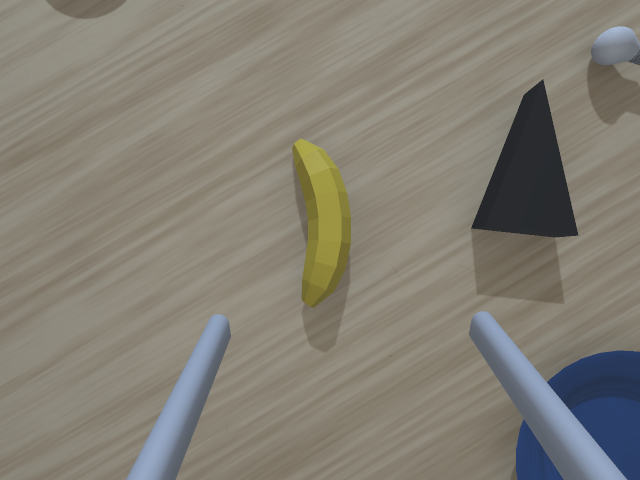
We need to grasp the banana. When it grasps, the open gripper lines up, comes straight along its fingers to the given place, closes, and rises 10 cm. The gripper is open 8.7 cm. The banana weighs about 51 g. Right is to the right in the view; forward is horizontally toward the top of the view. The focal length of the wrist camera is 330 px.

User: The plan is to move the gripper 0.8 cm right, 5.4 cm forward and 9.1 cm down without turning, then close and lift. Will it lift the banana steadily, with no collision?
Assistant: No.

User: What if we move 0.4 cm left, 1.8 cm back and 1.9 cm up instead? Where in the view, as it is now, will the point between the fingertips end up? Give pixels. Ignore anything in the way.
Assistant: (342, 396)
